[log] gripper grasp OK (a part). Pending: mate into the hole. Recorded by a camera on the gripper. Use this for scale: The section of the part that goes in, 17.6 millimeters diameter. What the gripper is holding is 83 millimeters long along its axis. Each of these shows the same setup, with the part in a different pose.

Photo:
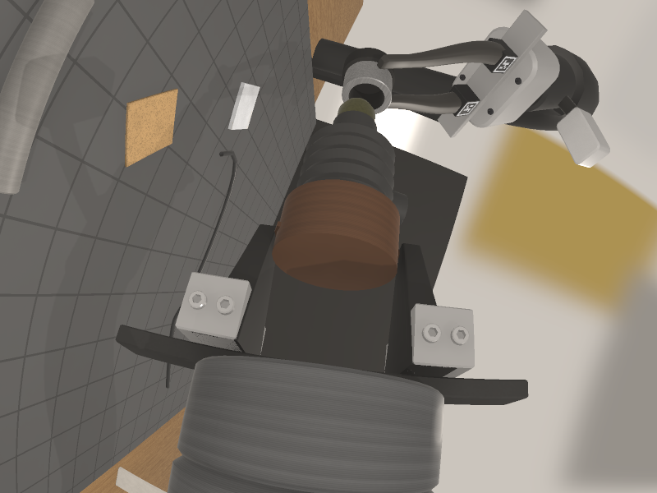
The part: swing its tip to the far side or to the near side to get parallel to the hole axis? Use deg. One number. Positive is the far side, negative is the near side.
-2

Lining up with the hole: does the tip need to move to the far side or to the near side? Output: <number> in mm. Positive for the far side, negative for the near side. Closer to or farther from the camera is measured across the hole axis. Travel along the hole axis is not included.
-0.5

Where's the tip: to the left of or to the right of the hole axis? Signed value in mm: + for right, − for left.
-3.8
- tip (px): [357, 108]

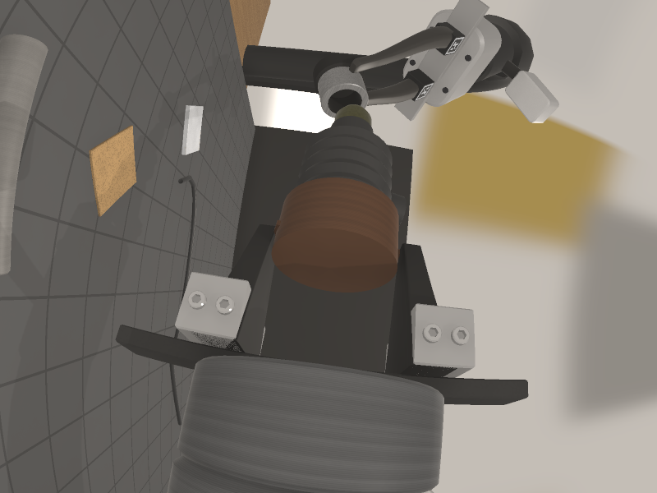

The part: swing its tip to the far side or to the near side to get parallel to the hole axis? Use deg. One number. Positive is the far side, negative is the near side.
-10

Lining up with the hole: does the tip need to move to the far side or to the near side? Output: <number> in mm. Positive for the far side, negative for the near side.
1.6

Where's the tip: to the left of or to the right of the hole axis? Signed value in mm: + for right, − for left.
2.8
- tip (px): [354, 115]

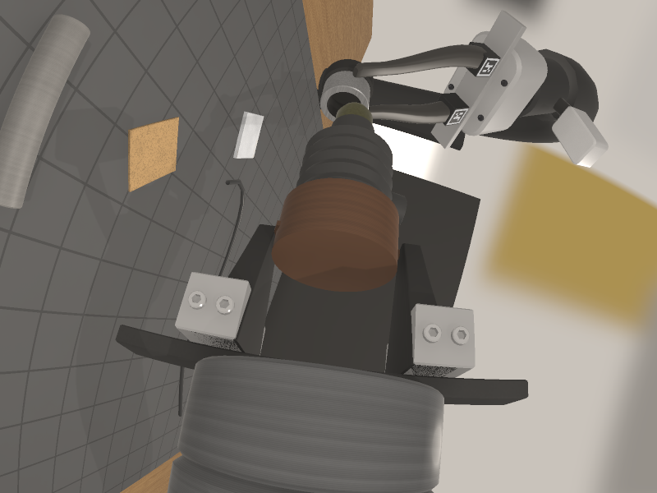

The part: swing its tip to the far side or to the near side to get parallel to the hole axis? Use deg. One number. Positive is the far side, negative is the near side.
1

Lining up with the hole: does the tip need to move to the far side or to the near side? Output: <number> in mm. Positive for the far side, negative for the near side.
2.4

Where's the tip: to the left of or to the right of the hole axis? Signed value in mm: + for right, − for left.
5.8
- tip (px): [355, 113]

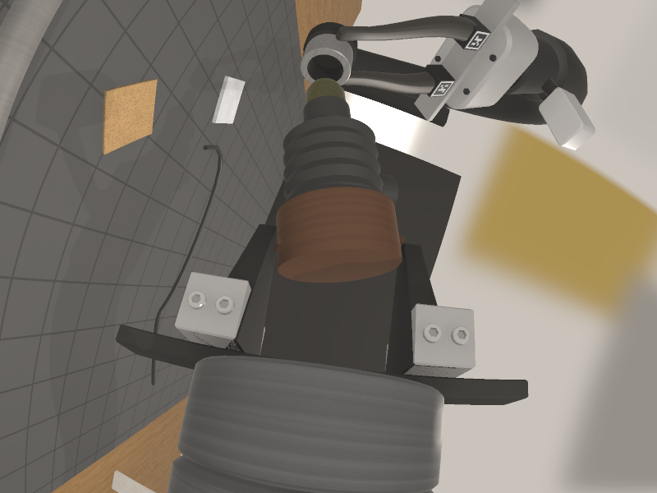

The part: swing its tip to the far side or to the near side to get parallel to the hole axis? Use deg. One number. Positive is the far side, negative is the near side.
6

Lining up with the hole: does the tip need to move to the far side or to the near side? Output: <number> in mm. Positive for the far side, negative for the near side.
1.1

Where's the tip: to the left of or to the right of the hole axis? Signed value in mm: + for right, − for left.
1.7
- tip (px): [324, 88]

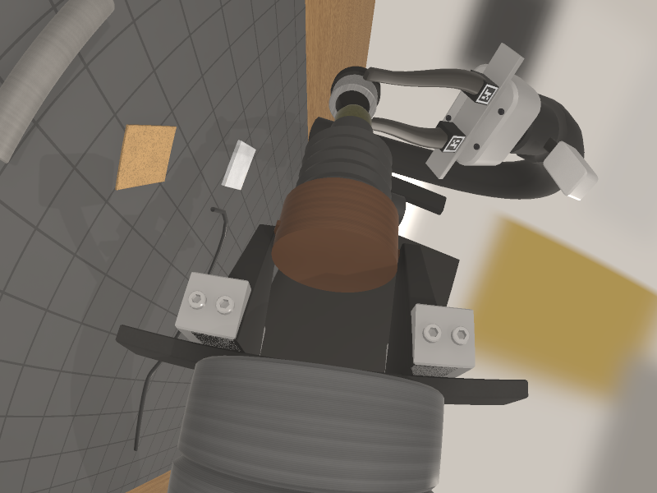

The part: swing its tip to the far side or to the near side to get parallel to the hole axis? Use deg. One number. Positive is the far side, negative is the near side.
10

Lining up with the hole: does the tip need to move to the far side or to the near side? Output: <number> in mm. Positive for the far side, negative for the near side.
0.6

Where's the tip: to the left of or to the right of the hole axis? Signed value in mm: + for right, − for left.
1.7
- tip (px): [354, 115]

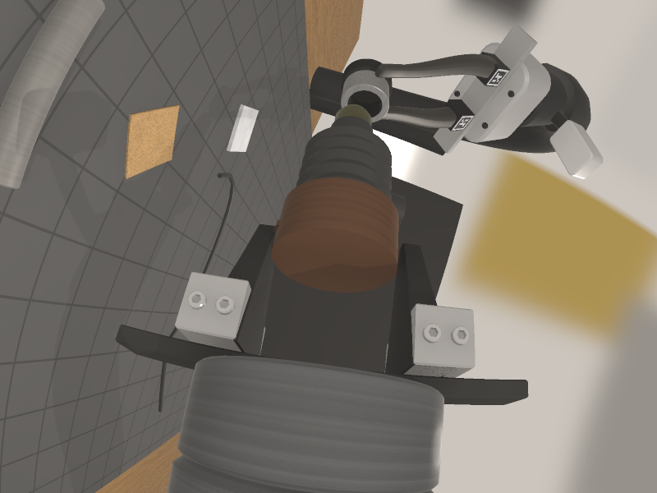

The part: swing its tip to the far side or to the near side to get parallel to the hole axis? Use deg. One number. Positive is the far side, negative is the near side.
0

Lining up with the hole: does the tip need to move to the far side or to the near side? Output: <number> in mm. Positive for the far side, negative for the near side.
0.4

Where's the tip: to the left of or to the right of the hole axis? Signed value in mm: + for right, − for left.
-4.8
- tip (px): [354, 115]

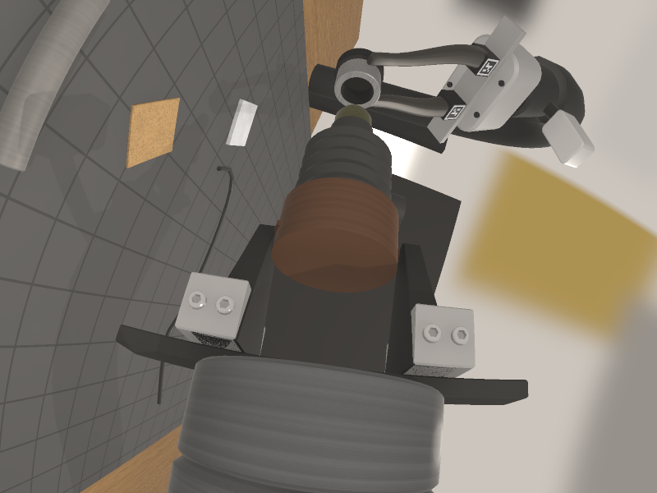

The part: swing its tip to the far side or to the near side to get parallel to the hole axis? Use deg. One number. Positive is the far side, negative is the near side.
0

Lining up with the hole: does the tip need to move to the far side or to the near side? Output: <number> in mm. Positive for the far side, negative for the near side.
0.0

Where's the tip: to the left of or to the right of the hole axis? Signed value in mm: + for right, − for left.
0.0
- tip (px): [354, 115]

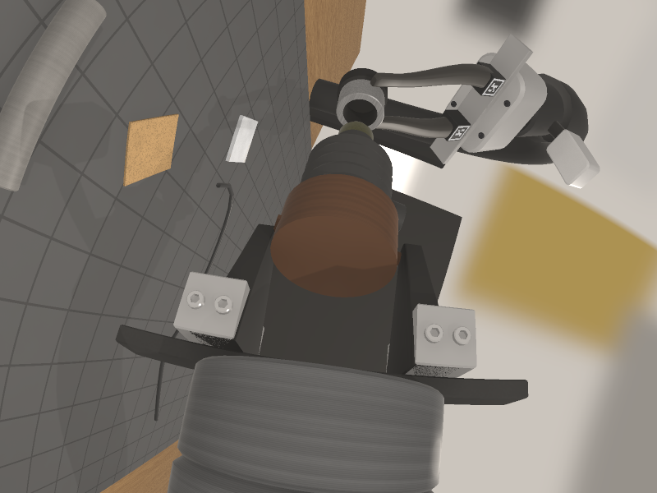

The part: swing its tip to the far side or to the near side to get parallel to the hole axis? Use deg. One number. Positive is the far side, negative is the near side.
-6

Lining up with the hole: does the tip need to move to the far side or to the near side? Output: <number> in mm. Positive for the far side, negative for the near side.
-5.6

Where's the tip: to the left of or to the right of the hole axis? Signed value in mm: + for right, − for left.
-0.6
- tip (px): [356, 132]
